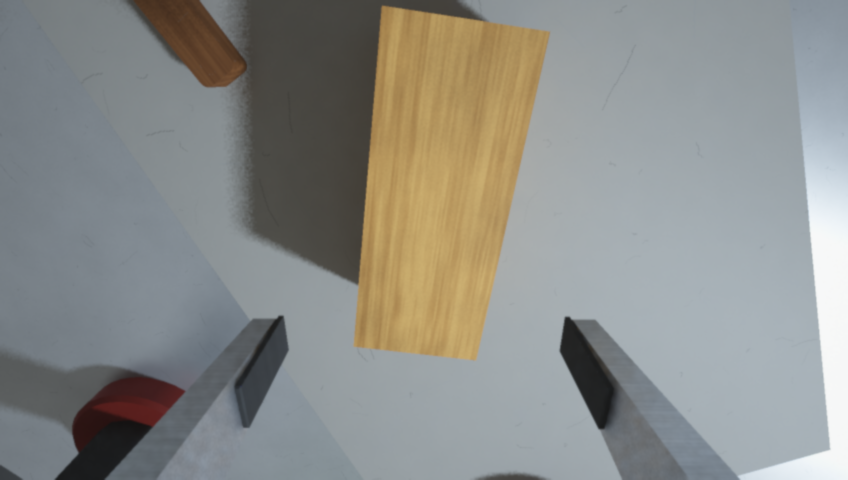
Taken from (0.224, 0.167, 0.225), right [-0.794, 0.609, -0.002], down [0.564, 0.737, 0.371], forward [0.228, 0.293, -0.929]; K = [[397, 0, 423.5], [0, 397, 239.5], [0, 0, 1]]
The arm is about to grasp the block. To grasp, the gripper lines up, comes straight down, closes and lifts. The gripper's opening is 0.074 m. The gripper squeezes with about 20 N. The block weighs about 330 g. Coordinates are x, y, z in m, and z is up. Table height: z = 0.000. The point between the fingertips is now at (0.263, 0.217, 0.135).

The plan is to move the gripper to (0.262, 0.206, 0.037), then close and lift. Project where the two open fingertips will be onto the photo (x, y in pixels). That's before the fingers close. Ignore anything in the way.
(334, 199) and (486, 199)

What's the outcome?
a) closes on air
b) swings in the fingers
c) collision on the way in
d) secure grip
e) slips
c

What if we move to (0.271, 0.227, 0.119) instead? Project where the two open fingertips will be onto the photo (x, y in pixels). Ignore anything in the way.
(307, 336) and (539, 337)

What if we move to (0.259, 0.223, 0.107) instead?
(333, 291) and (554, 292)

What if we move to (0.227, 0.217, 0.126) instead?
(391, 246) and (666, 247)

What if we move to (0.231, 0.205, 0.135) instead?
(343, 232) and (651, 233)

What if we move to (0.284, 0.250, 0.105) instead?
(332, 373) and (529, 373)

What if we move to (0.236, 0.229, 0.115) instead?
(397, 274) and (636, 275)

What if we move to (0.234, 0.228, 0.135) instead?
(392, 304) and (676, 305)

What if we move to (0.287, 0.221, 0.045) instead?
(316, 256) and (465, 257)
